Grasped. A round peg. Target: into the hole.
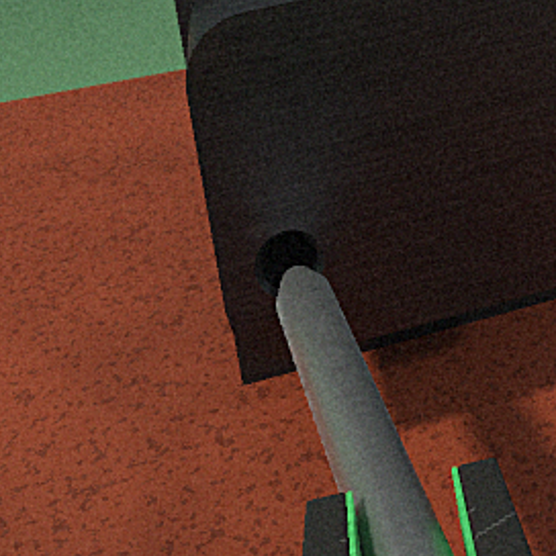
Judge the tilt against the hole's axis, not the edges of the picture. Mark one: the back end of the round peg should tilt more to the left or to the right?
left
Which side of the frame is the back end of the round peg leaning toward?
Right
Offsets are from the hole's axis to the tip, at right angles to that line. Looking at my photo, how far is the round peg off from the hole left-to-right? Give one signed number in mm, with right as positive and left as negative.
+1 mm
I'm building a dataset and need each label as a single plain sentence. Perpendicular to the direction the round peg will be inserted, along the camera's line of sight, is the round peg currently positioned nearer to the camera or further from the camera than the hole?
It is positioned further from the camera.
